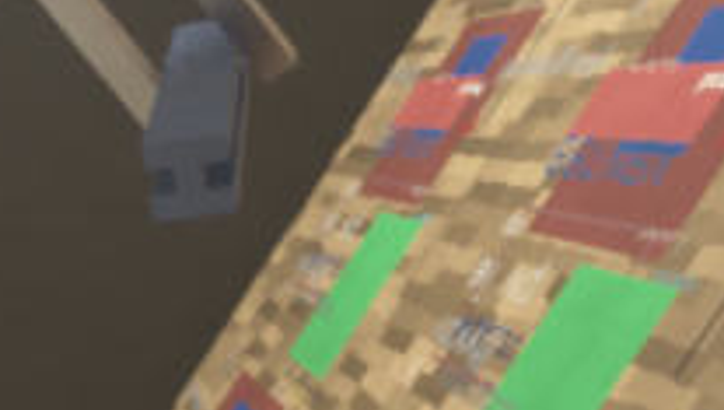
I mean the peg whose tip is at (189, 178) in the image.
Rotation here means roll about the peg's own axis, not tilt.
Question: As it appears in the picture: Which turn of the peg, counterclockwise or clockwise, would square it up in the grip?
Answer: Counterclockwise
